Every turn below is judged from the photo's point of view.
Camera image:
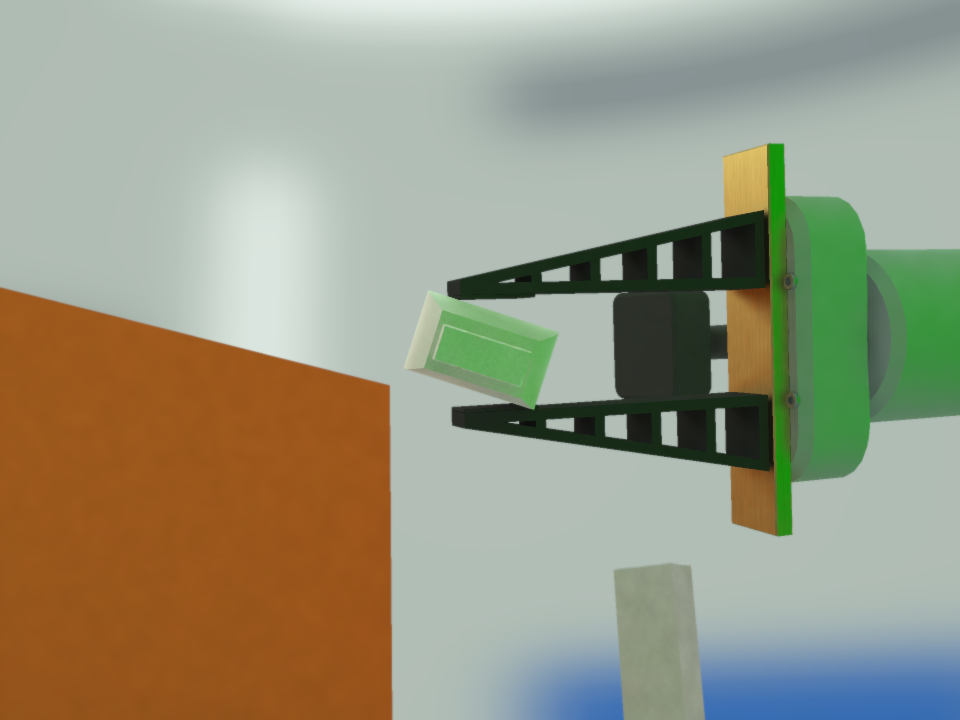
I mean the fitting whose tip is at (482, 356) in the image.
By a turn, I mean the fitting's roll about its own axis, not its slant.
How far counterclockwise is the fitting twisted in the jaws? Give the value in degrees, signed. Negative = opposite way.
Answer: -20
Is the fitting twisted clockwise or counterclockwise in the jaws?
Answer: clockwise
